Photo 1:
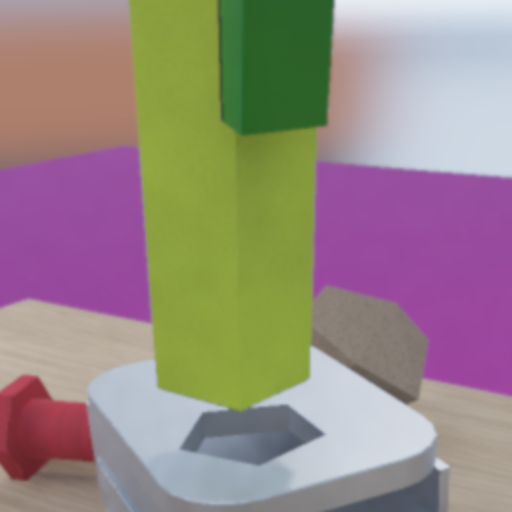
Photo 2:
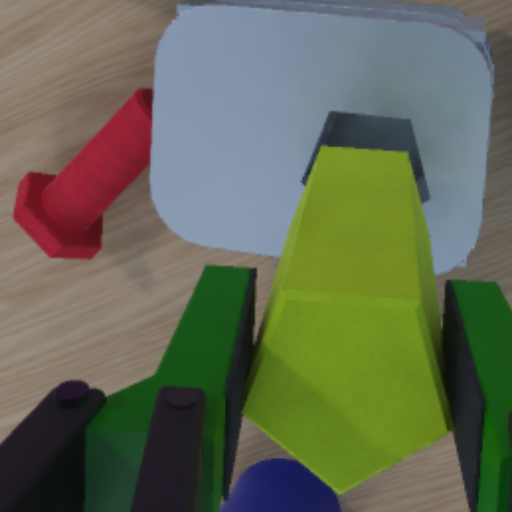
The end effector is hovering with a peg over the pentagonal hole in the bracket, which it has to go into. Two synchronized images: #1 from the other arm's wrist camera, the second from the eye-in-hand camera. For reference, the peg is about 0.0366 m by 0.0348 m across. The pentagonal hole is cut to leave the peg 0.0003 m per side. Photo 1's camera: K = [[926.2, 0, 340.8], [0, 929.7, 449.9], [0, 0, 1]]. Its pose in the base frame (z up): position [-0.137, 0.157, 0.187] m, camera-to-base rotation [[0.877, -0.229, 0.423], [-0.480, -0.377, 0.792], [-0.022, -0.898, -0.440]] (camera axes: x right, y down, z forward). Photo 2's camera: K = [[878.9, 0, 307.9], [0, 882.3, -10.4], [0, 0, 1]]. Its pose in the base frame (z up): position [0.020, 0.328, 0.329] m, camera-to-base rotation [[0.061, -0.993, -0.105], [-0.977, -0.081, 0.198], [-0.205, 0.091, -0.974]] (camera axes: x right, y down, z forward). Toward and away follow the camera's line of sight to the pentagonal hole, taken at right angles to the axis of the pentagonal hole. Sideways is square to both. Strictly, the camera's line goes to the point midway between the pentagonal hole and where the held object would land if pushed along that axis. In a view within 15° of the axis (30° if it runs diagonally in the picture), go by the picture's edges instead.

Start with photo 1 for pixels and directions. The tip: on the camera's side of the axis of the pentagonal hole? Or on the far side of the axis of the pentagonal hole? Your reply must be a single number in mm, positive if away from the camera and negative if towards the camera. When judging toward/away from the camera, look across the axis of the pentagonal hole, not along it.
-2.9
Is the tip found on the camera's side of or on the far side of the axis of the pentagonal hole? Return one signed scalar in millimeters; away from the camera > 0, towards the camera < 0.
-2.9
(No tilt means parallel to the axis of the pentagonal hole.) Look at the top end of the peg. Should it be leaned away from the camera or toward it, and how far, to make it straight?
Away from the camera, 6.2 degrees
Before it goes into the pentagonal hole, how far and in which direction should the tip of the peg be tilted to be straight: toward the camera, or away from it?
6.2° toward the camera
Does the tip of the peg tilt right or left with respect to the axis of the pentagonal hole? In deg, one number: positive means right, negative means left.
-2.8
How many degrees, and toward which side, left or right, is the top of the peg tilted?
2.8 degrees, right
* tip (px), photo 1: (232, 375)
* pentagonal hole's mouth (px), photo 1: (251, 431)
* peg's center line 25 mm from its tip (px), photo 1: (229, 279)
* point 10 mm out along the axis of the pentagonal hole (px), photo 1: (248, 395)
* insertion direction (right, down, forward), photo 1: [0.02, 0.90, 0.44]
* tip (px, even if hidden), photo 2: (361, 205)
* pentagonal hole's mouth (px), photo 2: (366, 170)
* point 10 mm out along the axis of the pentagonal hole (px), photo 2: (360, 180)
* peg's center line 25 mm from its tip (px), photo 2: (358, 240)
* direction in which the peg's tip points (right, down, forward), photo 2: [0.09, -0.09, 0.99]
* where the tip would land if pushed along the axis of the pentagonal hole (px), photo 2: (369, 185)
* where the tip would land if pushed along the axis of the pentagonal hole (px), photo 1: (237, 437)
